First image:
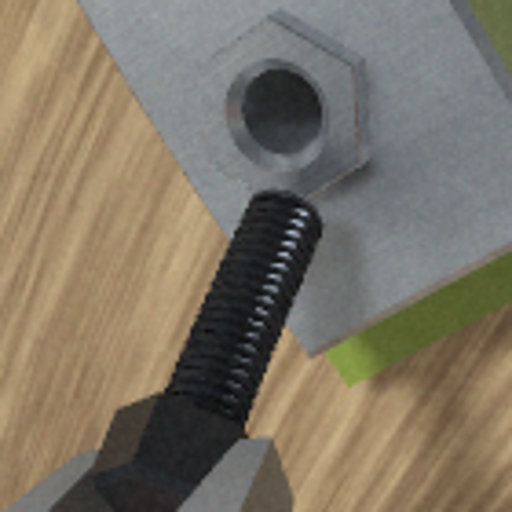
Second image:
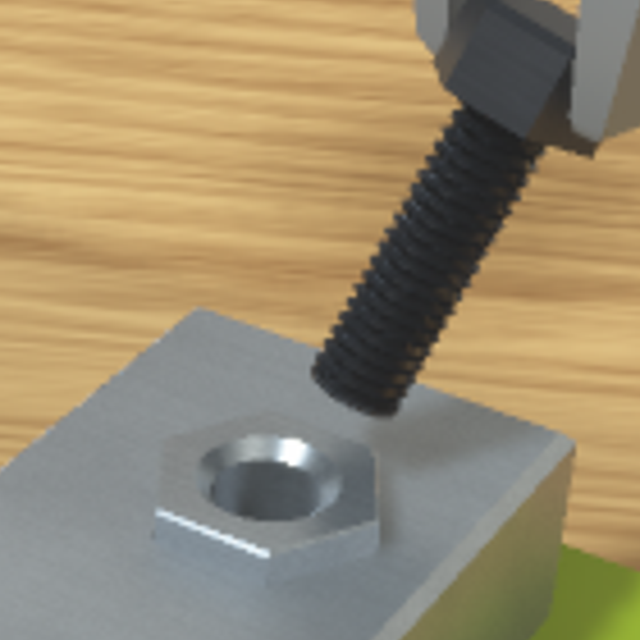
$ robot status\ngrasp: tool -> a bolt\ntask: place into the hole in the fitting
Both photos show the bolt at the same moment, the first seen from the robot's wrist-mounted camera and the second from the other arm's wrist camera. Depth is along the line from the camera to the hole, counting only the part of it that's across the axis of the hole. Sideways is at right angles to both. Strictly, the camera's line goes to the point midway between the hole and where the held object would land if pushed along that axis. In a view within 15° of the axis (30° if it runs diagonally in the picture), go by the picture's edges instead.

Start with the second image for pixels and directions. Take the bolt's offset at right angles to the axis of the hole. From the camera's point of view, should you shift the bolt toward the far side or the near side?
The near side

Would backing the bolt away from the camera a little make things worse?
Yes

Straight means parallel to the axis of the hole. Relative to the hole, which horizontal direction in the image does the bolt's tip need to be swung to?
Right

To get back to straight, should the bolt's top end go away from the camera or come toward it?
Toward

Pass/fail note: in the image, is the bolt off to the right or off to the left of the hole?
Off to the right

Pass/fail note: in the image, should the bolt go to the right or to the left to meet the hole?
To the left
